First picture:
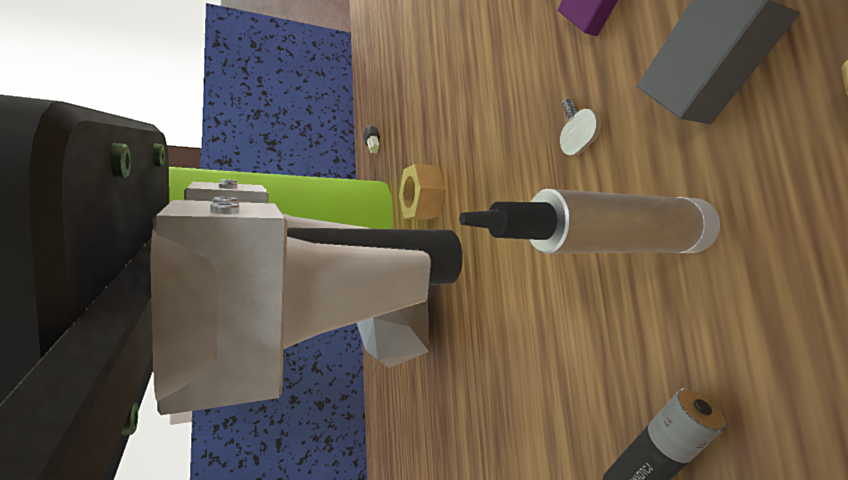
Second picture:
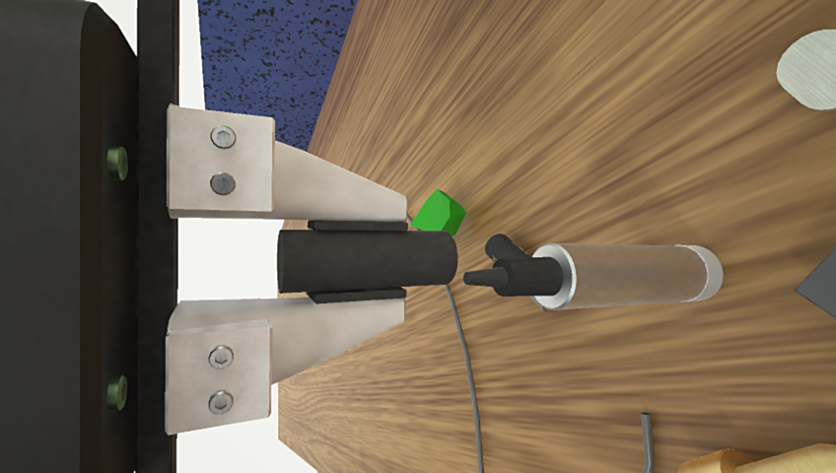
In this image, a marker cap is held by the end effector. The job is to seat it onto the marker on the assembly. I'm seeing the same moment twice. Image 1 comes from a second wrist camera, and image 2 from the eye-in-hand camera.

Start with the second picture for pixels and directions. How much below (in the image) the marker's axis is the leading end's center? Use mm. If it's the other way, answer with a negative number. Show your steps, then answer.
Leading end at (445,257), marker at (466,278)
Gap along the axis ≈ 0.3 mm
Pushed straight on, it lands at (446,257)
Its miss has a component of 20.9 px toward the top of the picture
Scale that way ≈ 4.08 px/mm
Offset = 20.9 / 4.08 = 5.1 mm
So: -5.1
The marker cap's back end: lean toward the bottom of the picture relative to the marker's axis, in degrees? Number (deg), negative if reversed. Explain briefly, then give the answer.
Leading end at (445,257)
30 mm back along its center line: (328,260)
If it were straight, that would be at (328,257)
The difference has a component of 2.7 px toward the bottom of the picture
At about 4.42 px/mm, that's 2.7 / 4.42 = 0.6 mm
Its back end leans asin(0.6 / 30) = 1° that way, so its leading end points toward the top of the picture
So: +1
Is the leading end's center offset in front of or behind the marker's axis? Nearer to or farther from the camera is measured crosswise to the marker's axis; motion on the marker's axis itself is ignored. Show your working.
The second picture: leading end at (445,257), marker at (466,278)
The first picture: leading end at (449,256), marker at (462,218)
Let g be the gap along the axis, d the offset away from the second picture's camera, and s the offset downward in the second picture
s ≈ -5.1 mm
In the second picture it looks 5.3 mm out along the axis: 0.85 g + 0.52 d + 0.02 s = 5.3
In the first picture it looks 9.8 mm across the axis (down is positive): 1.0 d + 0.02 s = 9.8
Solving: g = 0.3 mm, d = 9.9 mm
So: behind
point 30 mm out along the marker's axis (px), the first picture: (338,215)
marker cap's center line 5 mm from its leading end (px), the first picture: (432,257)
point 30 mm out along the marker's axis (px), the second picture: (340,281)
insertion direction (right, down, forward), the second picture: [0.91, 0.03, 0.42]
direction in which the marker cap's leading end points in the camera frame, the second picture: [0.91, 0.01, 0.42]
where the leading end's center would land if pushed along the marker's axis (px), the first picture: (450,256)
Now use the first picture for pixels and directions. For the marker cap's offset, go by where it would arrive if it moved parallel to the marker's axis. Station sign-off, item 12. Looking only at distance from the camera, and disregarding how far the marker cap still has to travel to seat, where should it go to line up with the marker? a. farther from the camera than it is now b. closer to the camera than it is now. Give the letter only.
b
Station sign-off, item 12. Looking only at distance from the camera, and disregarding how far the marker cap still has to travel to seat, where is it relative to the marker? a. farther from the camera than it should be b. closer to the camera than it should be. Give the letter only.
a
